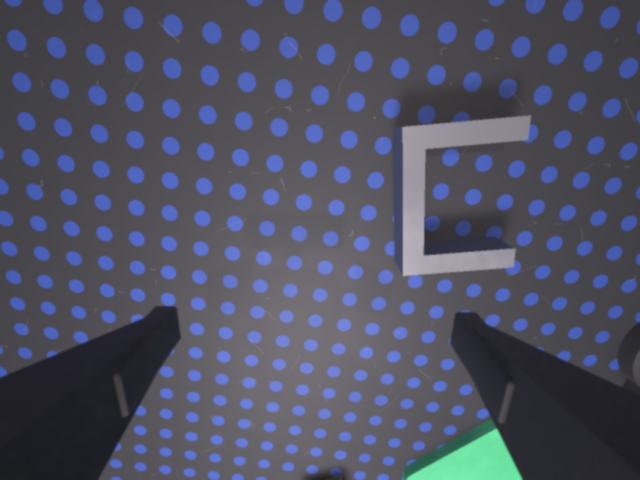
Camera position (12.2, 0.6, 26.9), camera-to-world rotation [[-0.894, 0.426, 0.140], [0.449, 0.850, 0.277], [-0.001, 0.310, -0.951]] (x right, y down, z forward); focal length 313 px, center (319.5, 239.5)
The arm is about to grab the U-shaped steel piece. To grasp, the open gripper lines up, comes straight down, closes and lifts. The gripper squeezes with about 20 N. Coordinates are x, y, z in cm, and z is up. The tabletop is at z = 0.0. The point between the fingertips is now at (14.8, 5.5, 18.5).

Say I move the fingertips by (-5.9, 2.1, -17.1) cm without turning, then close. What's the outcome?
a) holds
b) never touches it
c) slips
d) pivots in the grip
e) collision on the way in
a

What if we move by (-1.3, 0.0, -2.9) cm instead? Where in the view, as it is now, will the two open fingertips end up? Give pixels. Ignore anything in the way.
(240, 267) and (454, 271)

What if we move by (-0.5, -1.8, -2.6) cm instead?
(192, 240) and (419, 245)

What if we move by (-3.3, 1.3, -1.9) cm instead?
(298, 286) and (528, 291)
